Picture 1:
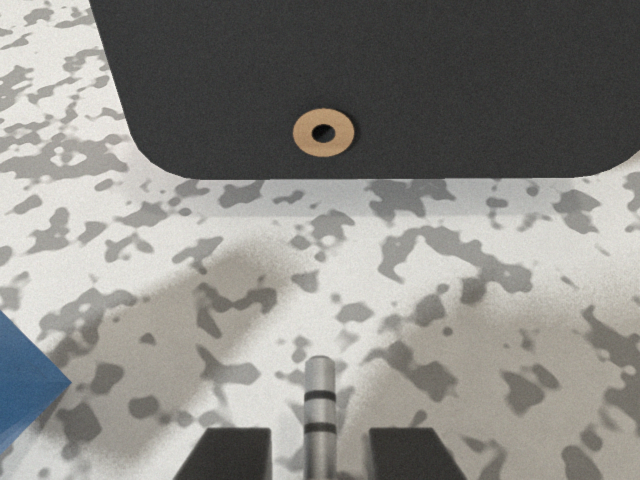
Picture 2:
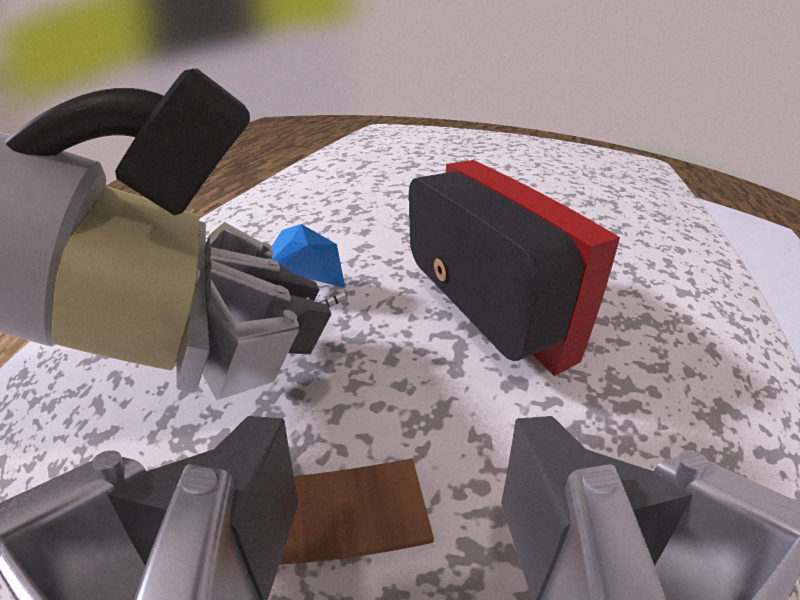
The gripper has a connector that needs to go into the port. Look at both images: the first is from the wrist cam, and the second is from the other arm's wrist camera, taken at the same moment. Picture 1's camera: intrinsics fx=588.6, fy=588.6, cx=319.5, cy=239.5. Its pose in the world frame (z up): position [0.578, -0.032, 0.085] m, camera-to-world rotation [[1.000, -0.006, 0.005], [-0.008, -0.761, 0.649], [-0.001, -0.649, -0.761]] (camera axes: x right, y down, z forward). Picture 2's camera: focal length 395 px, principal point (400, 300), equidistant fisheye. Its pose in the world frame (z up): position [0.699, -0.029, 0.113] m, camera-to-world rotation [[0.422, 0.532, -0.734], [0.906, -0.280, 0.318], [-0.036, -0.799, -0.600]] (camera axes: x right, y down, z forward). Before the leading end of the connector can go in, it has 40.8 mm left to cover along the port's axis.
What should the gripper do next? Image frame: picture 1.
Tilt the connector's rear end 8 degrees toward the viewer, pivoting on its leading end. Shift the connector 0.9 mm to the right. Then push it straight in.
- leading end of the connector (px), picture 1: (319, 359)
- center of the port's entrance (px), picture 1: (323, 133)
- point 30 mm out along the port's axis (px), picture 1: (326, 284)
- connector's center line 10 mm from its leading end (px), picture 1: (320, 448)
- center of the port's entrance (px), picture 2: (439, 269)
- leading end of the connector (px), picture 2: (346, 295)
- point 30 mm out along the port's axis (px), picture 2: (373, 289)
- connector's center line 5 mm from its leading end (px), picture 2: (334, 300)
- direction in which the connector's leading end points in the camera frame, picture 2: [0.90, -0.38, 0.23]
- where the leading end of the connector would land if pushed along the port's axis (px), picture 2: (438, 268)
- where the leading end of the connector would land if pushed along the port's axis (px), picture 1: (318, 132)

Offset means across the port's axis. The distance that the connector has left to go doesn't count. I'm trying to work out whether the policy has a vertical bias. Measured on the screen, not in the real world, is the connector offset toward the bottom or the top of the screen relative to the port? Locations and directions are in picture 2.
Top
